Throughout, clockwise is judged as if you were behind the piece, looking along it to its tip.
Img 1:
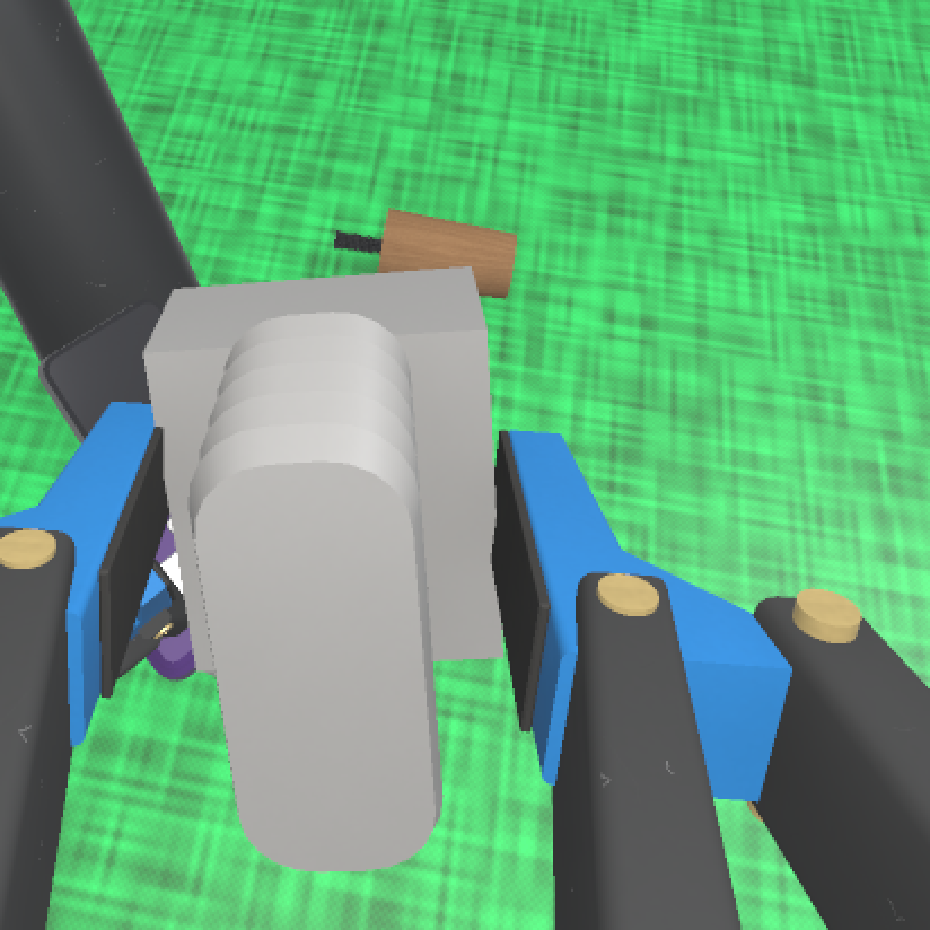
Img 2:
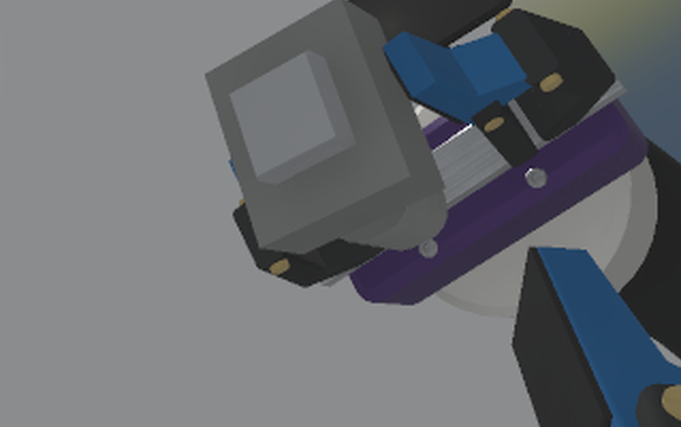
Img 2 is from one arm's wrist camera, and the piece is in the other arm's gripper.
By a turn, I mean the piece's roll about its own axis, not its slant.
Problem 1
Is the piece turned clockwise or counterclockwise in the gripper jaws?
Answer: counterclockwise
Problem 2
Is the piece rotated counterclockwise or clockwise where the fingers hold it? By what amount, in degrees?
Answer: counterclockwise, 9 degrees
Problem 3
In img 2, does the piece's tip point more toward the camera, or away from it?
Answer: toward
